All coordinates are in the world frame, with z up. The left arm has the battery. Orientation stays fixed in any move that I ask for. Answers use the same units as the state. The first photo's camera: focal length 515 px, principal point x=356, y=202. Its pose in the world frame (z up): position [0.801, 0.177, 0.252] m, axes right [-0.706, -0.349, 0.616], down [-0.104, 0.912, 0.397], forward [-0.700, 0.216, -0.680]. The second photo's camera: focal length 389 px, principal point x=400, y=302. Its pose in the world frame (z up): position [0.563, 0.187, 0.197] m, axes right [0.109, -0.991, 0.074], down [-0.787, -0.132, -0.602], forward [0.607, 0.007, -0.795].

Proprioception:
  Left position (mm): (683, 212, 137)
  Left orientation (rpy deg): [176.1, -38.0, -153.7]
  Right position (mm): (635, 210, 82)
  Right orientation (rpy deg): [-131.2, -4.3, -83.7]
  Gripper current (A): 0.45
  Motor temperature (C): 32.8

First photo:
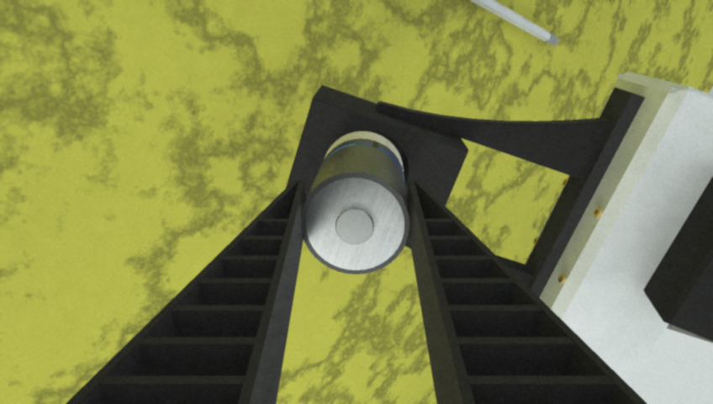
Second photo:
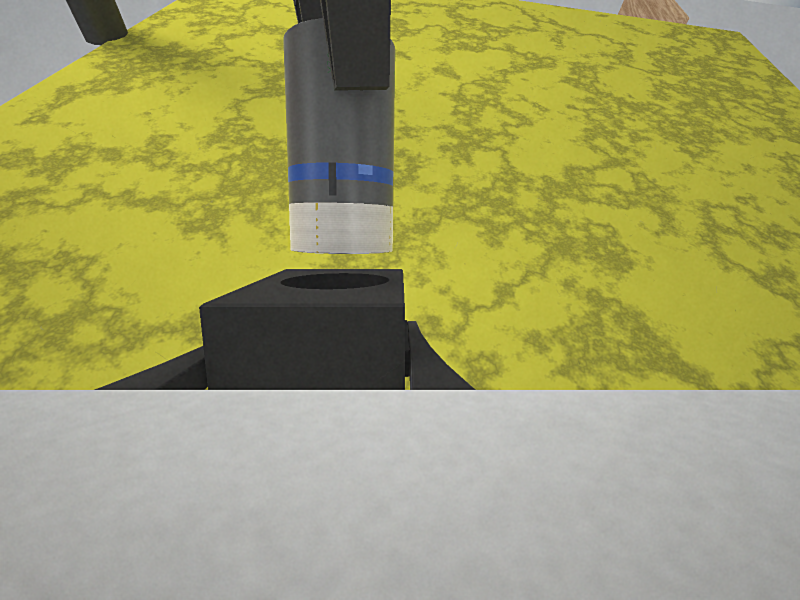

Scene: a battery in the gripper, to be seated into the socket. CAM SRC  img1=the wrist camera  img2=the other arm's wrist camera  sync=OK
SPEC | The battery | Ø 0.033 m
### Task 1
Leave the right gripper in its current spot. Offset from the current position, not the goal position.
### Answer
(0, 0, 0)
